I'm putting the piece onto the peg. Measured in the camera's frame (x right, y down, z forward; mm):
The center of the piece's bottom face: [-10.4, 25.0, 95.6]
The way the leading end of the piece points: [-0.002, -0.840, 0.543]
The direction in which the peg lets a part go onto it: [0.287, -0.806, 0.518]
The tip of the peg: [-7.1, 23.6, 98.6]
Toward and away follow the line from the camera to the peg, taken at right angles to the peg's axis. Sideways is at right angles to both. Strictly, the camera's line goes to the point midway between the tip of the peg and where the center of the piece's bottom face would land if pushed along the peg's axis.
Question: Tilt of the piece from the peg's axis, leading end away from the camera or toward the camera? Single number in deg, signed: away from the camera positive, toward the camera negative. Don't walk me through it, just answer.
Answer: 3
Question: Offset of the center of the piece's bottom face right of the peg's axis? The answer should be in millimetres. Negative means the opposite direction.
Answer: -3
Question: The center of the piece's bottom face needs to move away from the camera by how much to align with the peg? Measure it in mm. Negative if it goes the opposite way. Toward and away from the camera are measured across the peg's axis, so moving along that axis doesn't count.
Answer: 1
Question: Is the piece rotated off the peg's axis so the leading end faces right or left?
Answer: left
